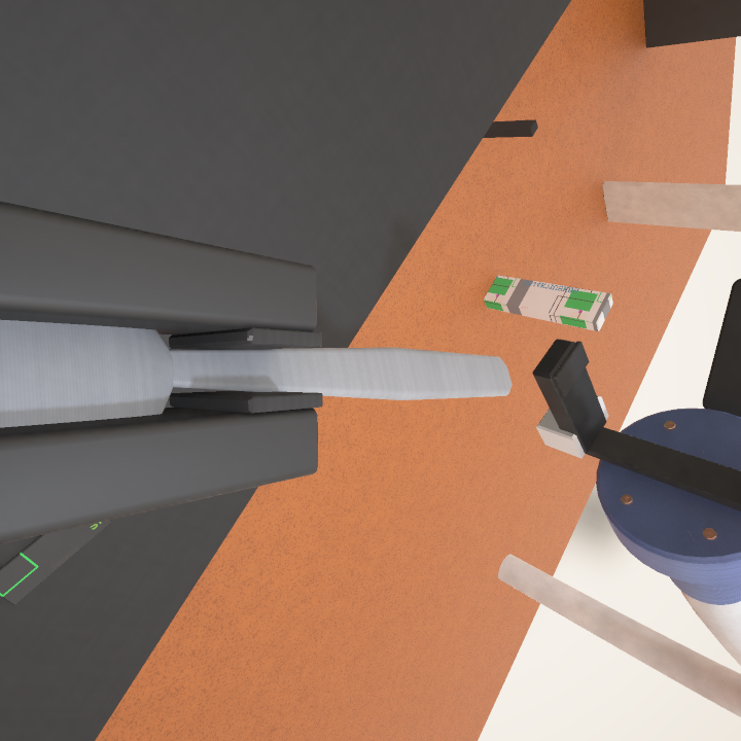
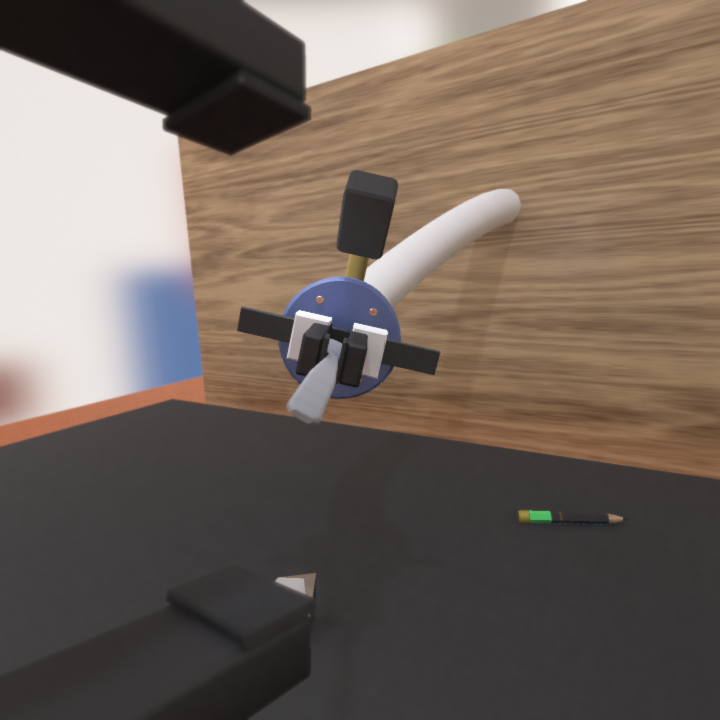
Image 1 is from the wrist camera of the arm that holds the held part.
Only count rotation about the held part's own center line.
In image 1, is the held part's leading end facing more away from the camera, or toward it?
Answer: away

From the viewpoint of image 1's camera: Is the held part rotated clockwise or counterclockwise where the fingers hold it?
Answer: counterclockwise

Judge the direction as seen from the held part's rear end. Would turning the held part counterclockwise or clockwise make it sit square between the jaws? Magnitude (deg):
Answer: clockwise, 16 deg

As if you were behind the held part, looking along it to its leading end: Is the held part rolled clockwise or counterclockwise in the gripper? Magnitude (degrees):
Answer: counterclockwise, 16 deg

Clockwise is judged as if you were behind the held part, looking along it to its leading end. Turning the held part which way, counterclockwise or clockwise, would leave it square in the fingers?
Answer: clockwise
